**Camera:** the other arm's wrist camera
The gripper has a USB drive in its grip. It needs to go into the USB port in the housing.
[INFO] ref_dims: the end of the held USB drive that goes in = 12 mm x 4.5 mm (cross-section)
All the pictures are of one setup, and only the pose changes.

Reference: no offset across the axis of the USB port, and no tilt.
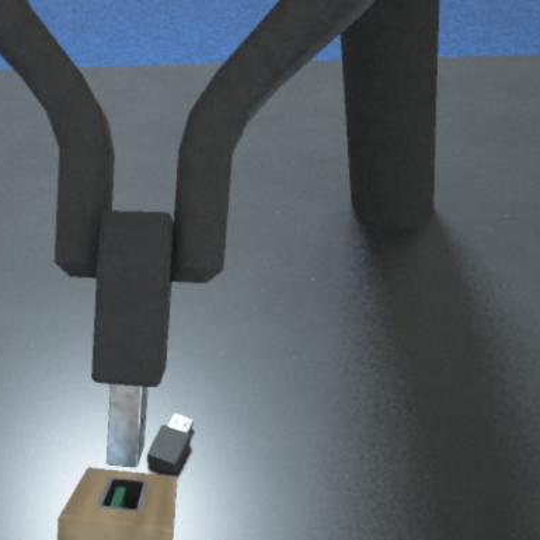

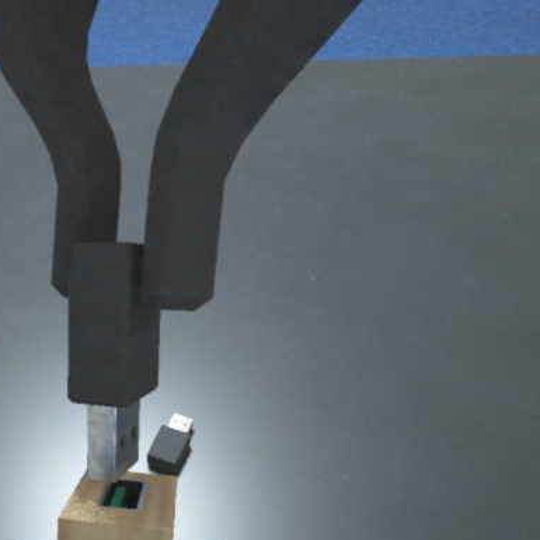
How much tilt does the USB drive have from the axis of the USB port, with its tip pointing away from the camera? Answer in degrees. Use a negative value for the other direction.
0
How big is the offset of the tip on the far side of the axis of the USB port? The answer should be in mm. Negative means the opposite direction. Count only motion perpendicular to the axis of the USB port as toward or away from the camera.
4
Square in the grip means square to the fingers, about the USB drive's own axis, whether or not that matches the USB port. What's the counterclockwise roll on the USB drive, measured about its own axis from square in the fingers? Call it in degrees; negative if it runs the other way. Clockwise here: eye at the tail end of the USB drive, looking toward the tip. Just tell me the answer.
31
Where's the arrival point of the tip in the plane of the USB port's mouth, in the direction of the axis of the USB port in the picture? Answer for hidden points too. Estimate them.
(113, 483)

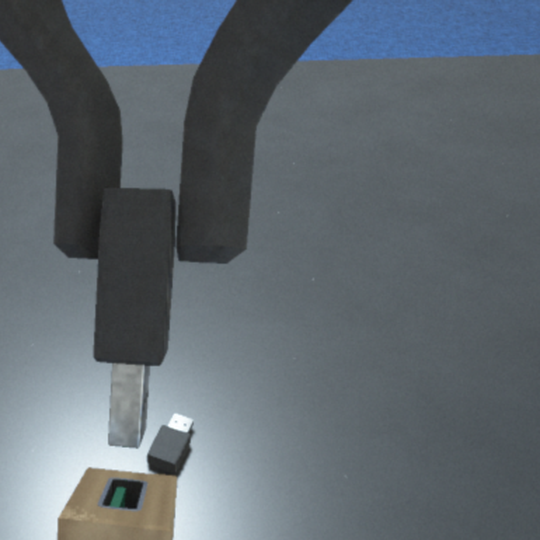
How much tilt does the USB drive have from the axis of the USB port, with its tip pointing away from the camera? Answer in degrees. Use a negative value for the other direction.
0
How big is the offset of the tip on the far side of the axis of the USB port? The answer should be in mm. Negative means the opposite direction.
0
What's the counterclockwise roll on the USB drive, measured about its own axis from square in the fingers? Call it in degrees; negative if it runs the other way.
28
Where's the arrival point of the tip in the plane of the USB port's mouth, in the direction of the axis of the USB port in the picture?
(124, 493)

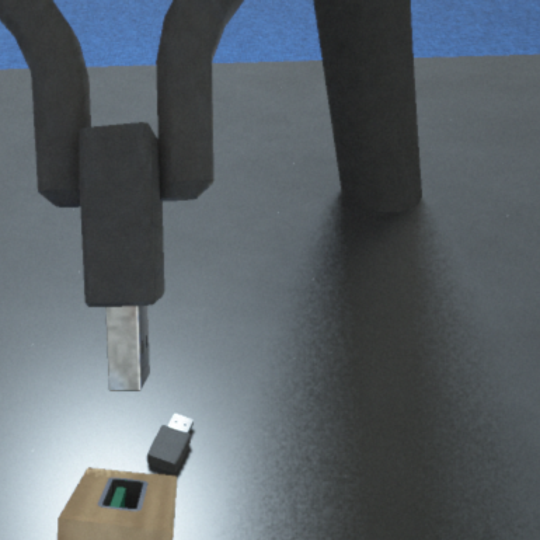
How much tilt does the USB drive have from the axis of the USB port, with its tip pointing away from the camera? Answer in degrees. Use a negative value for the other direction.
2
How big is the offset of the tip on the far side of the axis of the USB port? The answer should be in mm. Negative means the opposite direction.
0
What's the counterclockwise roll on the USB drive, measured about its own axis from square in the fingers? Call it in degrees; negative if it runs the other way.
-3
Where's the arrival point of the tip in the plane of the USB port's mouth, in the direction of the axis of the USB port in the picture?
(124, 493)
